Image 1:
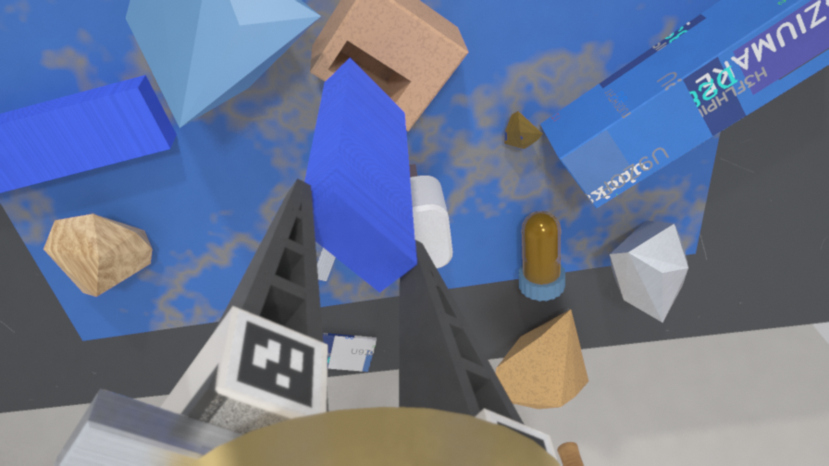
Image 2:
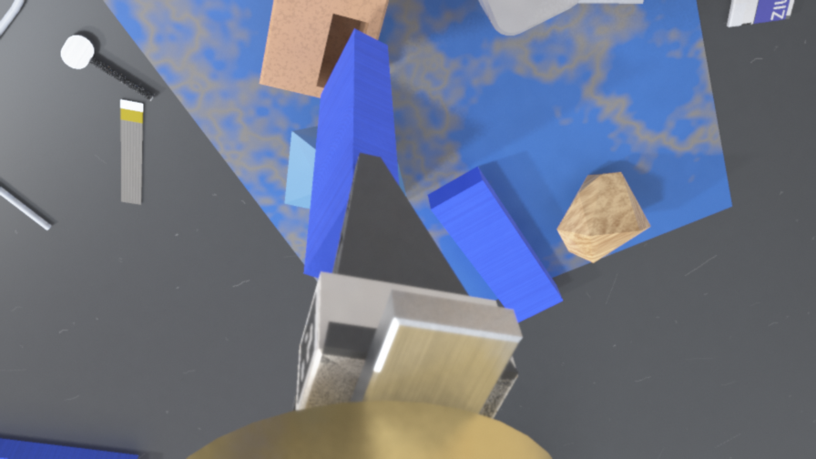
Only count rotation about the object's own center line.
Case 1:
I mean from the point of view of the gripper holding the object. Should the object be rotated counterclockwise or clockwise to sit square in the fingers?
counterclockwise
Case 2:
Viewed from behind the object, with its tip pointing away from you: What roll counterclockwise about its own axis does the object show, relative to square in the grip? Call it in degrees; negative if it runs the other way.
-12.0
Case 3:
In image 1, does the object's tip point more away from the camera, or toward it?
away
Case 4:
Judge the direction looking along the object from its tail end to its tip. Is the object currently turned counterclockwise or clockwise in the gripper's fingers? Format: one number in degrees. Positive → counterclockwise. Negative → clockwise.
-12.0
